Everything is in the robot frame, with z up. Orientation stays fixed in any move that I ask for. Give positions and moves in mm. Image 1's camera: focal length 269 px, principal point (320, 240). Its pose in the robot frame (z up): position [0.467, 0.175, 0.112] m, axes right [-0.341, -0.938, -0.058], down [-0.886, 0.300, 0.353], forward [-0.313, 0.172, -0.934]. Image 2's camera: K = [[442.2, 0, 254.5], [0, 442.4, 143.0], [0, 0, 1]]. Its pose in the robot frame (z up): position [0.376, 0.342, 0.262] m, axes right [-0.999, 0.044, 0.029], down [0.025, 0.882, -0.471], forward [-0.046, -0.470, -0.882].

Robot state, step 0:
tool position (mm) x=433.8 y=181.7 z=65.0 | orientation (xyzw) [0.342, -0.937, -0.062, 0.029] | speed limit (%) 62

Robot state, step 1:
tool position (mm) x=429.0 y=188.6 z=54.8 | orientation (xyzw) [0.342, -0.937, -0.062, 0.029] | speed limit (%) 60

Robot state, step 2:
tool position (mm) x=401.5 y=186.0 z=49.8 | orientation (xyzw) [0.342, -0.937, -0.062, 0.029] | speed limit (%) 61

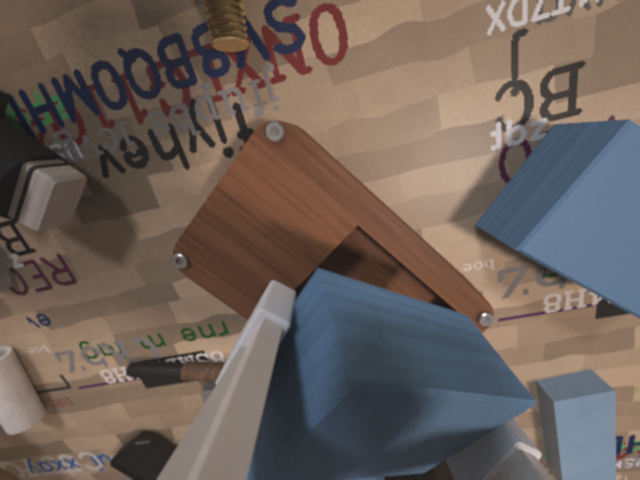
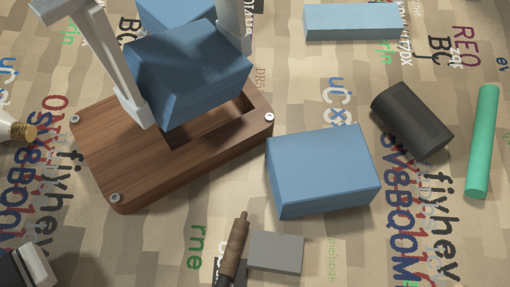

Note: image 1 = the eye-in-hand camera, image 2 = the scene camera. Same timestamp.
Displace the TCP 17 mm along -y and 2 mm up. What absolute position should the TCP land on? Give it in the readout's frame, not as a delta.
x=401.5 y=169.0 z=51.8
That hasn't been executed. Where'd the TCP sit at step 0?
x=433.8 y=181.7 z=65.0
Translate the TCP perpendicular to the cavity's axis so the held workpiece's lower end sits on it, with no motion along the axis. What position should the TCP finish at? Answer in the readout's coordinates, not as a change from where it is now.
x=393.7 y=181.3 z=49.8
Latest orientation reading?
[0.342, -0.937, -0.062, 0.029]
